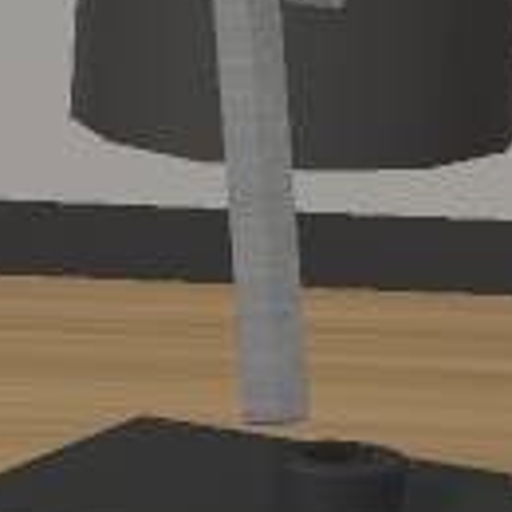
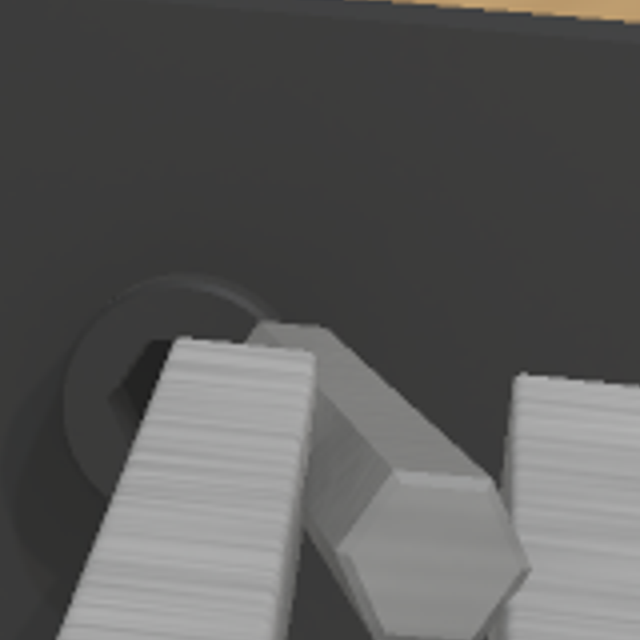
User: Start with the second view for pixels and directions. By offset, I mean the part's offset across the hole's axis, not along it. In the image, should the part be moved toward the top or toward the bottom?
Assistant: Bottom
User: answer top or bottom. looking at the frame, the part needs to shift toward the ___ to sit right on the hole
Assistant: bottom
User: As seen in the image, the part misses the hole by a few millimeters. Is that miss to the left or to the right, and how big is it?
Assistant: To the right, 5.8 mm
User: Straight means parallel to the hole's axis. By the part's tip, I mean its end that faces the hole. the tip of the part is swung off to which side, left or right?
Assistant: left
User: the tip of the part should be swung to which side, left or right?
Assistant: right
